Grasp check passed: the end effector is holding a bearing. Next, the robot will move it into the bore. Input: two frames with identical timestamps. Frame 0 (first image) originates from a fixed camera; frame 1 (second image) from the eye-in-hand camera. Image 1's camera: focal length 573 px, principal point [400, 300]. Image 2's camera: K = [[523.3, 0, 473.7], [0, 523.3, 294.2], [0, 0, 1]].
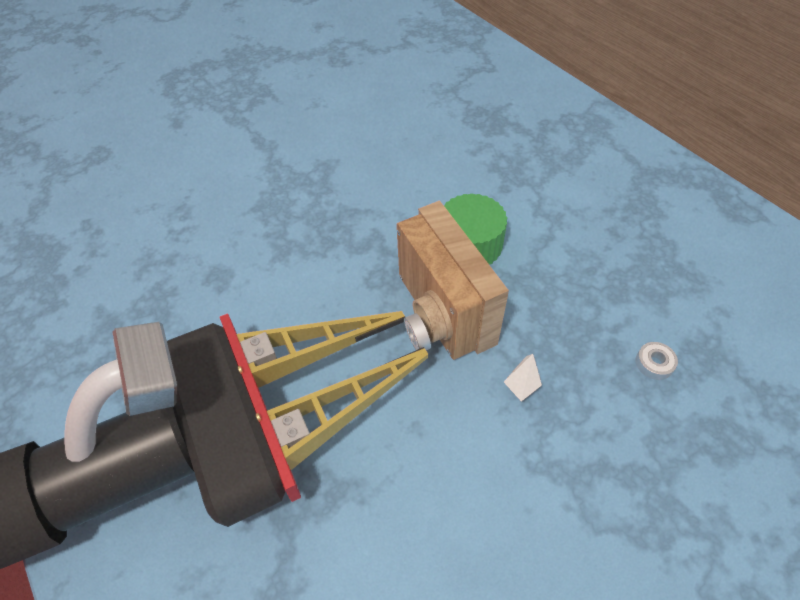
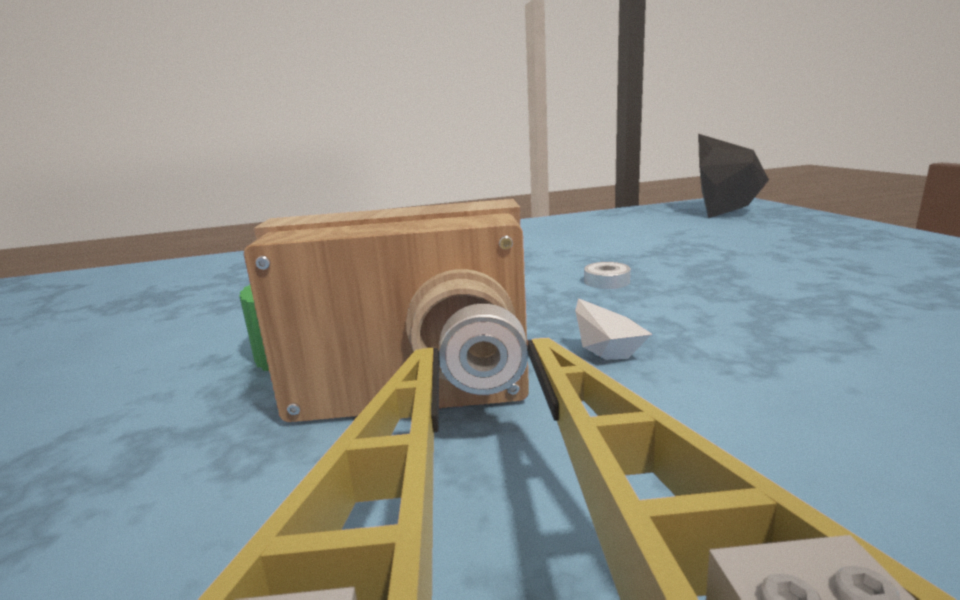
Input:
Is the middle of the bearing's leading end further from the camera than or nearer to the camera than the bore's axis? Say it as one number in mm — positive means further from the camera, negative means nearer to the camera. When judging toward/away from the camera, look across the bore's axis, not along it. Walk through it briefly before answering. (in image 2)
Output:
Image 2: leading end at [482, 343], bore at [462, 336]
Image 1: leading end at [422, 330], bore at [423, 321]
Let g be the gap along the axis, d the offset away from image 2's camera, and s the offset to the right in image 2
s ≈ 5.5 mm
In image 2 it looks 2.5 mm out along the axis: 0.4 g + 0.91 d - 0.04 s = 2.5
In image 1 it looks 2.7 mm out along the axis: 0.97 g + 0.21 d - 0.14 s = 2.7
Solving: g = 3.2 mm, d = 1.6 mm
=> 1.6
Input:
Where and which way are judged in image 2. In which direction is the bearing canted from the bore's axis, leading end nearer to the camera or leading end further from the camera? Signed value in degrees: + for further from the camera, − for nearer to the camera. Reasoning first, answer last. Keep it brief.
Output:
If it were straight, the bearing would be seen about 25° from end-on
It's seen about 27° from end-on
Its back end leans 27 - 25 = 2° further from the camera, so its leading end points nearer to the camera
=> -2
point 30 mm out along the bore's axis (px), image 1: [381, 339]
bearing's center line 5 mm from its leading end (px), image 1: [415, 333]
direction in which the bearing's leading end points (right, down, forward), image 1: [0.92, -0.36, 0.17]
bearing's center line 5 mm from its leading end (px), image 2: [483, 351]
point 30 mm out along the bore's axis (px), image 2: [467, 387]
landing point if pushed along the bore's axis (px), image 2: [481, 338]
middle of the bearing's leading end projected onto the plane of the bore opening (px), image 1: [427, 328]
